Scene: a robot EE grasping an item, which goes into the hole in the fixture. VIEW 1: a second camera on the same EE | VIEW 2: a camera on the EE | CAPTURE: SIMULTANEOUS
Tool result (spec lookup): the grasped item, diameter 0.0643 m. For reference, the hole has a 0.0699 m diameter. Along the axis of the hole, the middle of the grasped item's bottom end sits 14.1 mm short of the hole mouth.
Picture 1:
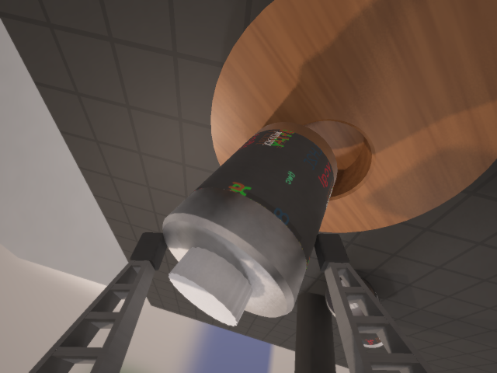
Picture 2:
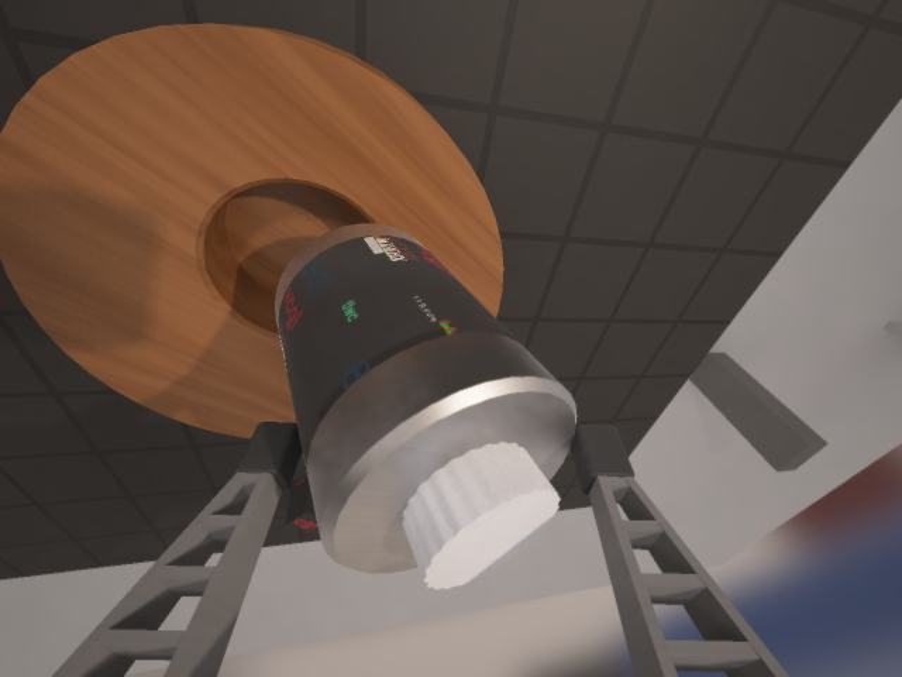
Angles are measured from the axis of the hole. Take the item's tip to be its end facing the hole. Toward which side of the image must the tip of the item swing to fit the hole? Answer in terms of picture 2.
Right
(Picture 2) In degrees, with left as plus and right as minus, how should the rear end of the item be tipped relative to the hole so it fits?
+14°
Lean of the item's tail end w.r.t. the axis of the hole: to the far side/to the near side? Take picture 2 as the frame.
Near side
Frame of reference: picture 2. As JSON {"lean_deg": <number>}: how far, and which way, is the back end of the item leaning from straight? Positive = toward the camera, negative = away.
{"lean_deg": 5}
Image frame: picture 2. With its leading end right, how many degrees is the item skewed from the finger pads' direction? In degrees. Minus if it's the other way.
-27
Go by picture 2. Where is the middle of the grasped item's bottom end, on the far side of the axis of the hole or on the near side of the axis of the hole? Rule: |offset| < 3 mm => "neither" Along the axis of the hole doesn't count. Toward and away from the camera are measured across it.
neither
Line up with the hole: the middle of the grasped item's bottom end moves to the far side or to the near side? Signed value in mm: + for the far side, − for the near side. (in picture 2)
0
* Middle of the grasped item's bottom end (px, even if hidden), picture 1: x=288, y=165
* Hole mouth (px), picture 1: x=319, y=166
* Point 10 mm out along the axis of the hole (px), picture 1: x=320, y=174
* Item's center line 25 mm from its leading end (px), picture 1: x=275, y=186
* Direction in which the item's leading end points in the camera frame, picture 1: [0.47, -0.59, 0.66]
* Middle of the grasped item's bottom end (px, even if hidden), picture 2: x=364, y=302
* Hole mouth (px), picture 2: x=302, y=274
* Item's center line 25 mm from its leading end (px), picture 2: x=383, y=337
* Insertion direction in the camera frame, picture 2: [-0.19, -0.63, 0.76]
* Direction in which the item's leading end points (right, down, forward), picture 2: [-0.44, -0.56, 0.70]
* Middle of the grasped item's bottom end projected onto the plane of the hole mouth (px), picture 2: x=363, y=283
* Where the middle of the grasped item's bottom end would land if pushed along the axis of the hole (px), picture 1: x=290, y=154
